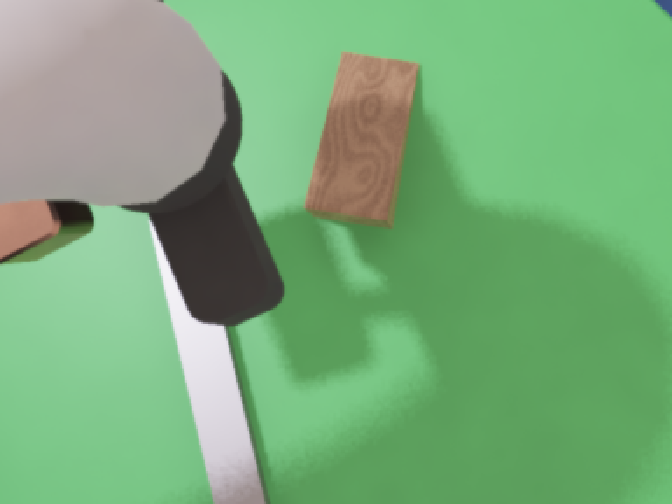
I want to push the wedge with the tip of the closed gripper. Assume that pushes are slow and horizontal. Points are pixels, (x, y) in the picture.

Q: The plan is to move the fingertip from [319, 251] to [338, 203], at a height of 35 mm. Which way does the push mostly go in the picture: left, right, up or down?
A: up

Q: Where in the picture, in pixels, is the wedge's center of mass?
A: [360, 159]

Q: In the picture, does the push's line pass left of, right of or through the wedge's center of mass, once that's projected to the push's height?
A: Through it

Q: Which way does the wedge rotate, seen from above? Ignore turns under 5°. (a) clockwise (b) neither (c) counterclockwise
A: b
